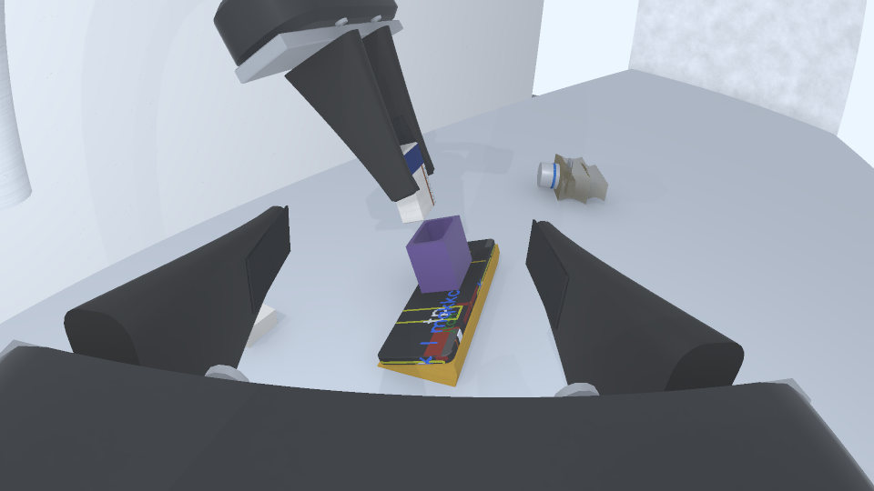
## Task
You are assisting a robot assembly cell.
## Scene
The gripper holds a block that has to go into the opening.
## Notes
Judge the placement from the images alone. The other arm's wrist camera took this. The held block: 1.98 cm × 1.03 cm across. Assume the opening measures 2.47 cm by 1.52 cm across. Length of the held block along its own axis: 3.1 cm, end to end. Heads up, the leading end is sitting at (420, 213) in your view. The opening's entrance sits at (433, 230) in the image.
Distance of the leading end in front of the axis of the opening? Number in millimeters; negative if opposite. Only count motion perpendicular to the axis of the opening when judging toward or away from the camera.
6.5
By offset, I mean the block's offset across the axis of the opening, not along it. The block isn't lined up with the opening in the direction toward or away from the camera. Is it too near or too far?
Too near
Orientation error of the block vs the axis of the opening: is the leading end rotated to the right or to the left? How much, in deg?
0°
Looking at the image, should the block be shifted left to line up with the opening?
No
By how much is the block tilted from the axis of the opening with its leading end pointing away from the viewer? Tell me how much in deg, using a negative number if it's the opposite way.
0
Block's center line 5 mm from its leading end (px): (417, 203)
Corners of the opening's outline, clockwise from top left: (426, 221), (454, 217), (441, 239), (410, 244)
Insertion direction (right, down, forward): [0.28, 0.88, 0.40]
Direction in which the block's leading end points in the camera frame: [0.28, 0.88, 0.40]
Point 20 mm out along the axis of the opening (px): (421, 191)
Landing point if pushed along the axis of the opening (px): (428, 237)
